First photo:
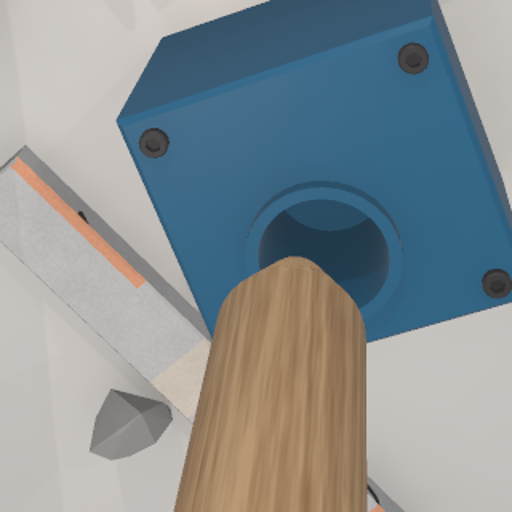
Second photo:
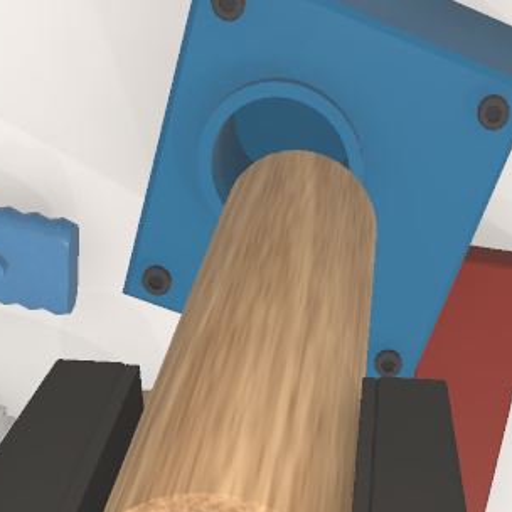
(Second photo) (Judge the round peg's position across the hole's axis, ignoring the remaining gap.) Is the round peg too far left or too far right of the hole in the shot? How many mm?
Right, 5.2 mm
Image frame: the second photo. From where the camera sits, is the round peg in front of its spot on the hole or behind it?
in front
